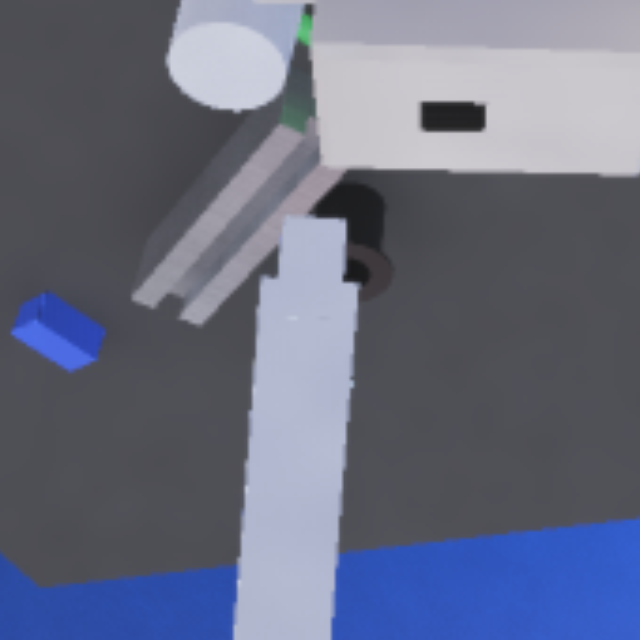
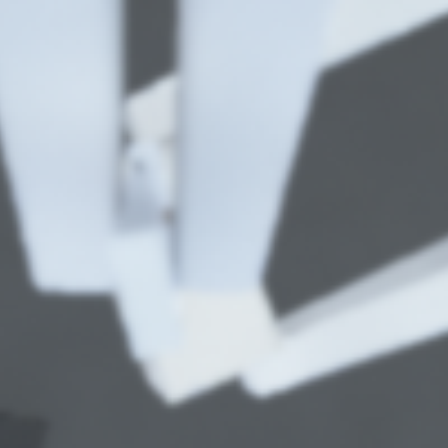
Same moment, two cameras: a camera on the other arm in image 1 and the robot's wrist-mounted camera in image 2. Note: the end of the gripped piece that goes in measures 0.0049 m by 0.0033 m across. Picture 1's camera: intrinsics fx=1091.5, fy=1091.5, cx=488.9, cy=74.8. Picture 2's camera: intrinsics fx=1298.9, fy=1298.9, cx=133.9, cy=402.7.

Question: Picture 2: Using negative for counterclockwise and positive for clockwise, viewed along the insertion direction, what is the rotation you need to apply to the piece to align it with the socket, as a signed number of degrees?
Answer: -9°
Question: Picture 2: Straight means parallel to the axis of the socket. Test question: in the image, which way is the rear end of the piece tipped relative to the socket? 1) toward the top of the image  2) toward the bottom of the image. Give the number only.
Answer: 2
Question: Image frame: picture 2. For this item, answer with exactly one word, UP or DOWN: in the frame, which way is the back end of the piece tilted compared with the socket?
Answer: DOWN
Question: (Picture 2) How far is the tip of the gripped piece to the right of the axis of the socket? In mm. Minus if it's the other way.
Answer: -5.6
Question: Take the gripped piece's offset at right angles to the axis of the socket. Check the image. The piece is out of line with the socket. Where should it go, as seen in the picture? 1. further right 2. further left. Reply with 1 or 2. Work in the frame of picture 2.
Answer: 1
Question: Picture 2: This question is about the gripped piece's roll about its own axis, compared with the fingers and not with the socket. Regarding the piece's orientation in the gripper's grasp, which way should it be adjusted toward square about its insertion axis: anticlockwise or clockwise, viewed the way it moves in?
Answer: Clockwise
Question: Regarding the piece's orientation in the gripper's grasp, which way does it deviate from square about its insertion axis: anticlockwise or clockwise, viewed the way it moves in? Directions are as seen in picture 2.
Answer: Anticlockwise
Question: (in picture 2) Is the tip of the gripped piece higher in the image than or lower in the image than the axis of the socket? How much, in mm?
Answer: Higher, 9.6 mm
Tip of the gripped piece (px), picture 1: (313, 225)
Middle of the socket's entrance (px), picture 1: (452, 117)
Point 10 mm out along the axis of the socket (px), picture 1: (451, 214)
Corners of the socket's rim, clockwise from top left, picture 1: (420, 101), (486, 102), (484, 132), (420, 130)
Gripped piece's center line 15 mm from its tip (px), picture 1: (299, 414)
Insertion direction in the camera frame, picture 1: [-0.01, -0.75, 0.66]
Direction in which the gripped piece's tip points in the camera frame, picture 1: [-0.01, -0.85, 0.53]
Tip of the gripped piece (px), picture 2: (148, 172)
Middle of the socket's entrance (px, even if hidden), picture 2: (180, 248)
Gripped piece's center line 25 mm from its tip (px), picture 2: (148, 198)
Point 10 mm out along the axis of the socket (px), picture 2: (195, 255)
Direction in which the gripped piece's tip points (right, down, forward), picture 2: [0.01, -0.27, 0.96]
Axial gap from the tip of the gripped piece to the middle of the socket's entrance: 10.3 mm
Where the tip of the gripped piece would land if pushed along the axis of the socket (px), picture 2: (135, 169)
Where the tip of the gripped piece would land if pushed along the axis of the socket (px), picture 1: (325, 125)
